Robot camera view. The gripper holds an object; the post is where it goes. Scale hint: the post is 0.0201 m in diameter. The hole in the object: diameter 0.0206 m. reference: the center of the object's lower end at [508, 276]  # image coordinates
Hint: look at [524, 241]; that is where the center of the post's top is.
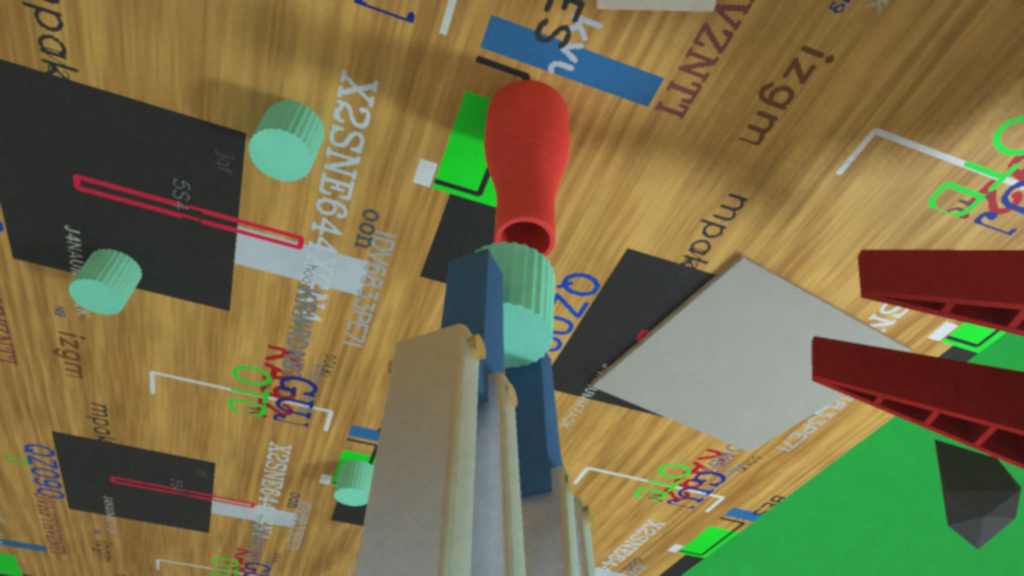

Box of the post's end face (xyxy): [495, 218, 554, 263]
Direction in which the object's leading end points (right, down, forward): [0.07, -0.71, 0.70]
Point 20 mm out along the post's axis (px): [523, 284]
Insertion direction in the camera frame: [0.03, -0.70, 0.71]
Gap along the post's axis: 36.3 mm
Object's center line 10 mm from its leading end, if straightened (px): [507, 303]
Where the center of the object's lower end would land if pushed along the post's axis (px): [512, 194]
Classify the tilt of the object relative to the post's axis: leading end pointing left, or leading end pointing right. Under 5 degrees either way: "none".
none
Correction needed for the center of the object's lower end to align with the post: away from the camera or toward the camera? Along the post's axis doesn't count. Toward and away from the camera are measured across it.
Away
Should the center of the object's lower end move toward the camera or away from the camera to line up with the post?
Away
